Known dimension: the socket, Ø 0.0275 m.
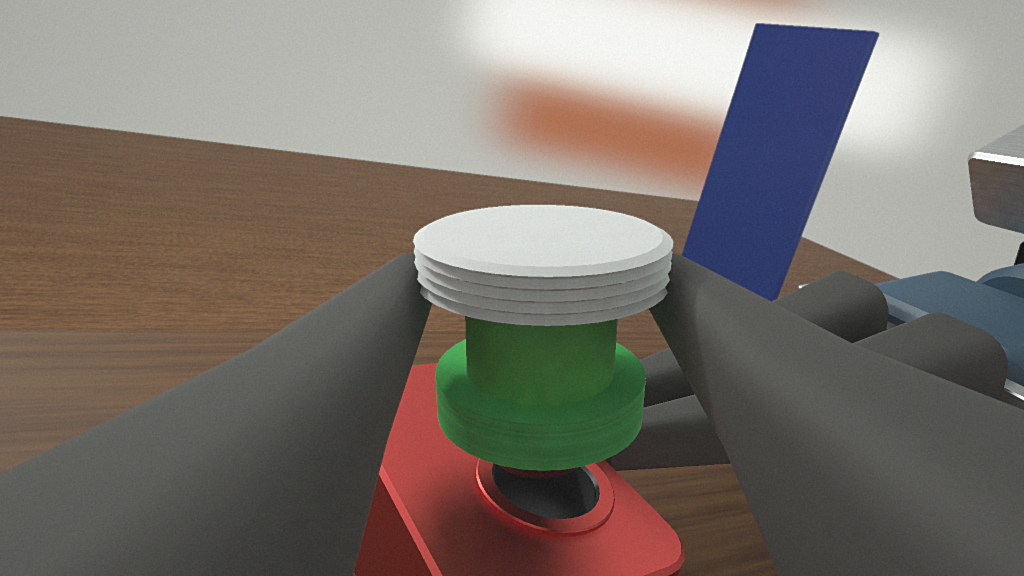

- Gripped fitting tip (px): (538, 447)
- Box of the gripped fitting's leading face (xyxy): [490, 421, 587, 478]
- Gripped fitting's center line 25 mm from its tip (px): (540, 360)
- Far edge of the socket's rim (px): (553, 450)
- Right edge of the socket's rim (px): (596, 494)
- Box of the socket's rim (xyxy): [495, 447, 596, 516]
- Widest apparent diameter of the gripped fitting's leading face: 98 px
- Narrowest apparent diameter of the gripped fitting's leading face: 57 px
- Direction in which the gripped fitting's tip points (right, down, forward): [0.00, 0.94, 0.34]
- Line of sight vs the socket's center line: 53.8°
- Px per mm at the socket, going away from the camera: 2.3
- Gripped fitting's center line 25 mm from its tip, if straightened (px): (560, 363)
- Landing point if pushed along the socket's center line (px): (531, 475)

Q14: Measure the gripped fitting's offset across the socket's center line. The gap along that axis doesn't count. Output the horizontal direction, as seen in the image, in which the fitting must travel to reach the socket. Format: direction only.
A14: right

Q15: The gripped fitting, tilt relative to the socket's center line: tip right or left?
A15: Right

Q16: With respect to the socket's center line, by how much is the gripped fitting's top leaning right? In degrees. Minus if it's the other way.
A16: -11.6
